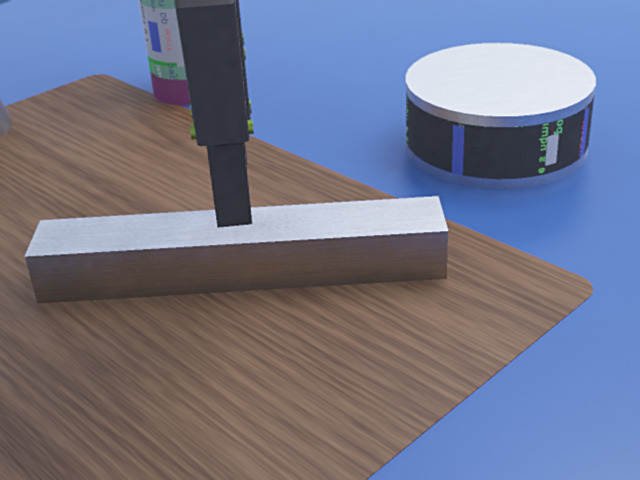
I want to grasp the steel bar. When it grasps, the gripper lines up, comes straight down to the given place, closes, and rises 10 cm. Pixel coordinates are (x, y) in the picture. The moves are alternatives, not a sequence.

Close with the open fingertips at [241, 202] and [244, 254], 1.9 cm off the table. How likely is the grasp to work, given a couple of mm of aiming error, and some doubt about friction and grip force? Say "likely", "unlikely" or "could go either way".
could go either way

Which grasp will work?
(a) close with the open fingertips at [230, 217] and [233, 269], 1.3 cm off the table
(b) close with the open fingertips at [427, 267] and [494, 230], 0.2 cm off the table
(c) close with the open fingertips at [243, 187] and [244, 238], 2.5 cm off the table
(a)

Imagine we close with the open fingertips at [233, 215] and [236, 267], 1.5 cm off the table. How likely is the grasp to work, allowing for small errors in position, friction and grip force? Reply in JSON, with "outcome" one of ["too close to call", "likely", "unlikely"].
{"outcome": "likely"}

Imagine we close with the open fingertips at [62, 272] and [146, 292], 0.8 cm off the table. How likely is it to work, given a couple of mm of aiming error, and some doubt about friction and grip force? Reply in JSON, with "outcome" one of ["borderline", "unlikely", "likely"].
{"outcome": "unlikely"}
